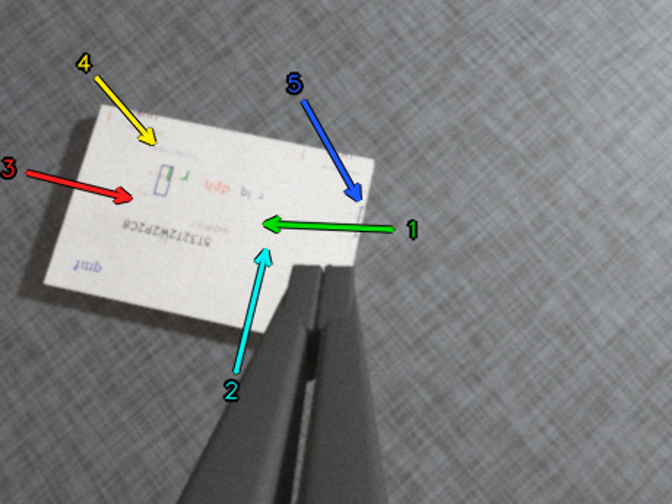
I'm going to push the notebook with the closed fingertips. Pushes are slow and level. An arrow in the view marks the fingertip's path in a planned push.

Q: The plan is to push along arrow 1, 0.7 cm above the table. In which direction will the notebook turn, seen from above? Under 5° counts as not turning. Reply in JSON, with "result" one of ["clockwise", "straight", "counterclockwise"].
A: {"result": "straight"}

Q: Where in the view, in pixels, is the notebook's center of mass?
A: (215, 221)

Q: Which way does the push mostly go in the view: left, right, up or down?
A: left

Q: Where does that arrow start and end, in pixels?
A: From (391, 229) to (266, 224)
